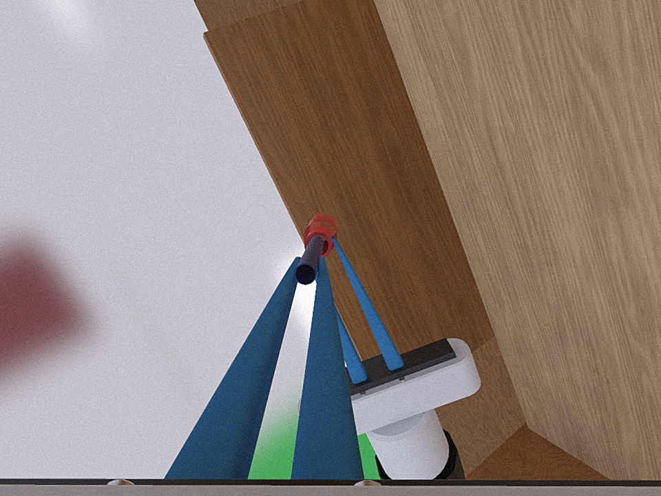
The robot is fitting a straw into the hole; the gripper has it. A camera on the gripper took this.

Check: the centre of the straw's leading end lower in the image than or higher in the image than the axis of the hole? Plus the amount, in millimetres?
higher, 5 mm
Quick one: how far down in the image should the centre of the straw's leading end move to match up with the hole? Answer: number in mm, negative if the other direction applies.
5
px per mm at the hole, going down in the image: 1.4
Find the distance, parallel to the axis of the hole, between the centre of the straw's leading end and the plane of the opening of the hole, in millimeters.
Hard to tell when looking along the axis: roughly 5 to 32 mm. A look from the side would help.
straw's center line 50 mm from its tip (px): (311, 256)
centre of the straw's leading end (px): (316, 242)
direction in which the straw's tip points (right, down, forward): [0.02, -0.16, 0.99]
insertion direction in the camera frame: [0.02, -0.19, 0.98]
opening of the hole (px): (318, 245)
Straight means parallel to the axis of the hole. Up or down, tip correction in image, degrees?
Up 2°
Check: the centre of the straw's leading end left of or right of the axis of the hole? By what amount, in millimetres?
0 mm
